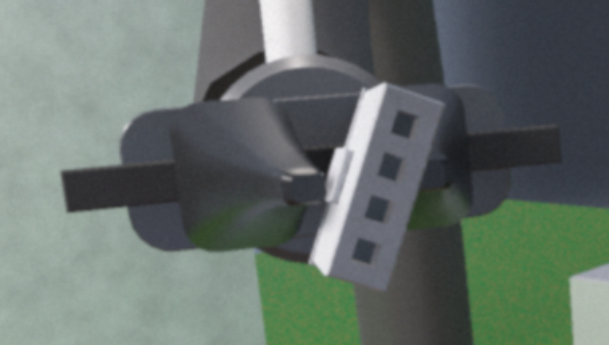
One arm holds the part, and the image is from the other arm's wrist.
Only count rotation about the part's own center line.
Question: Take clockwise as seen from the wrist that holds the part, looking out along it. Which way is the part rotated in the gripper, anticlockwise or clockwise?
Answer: anticlockwise
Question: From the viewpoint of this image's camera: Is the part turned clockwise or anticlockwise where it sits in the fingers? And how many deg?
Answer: clockwise, 24°
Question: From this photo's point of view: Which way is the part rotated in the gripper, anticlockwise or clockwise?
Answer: clockwise
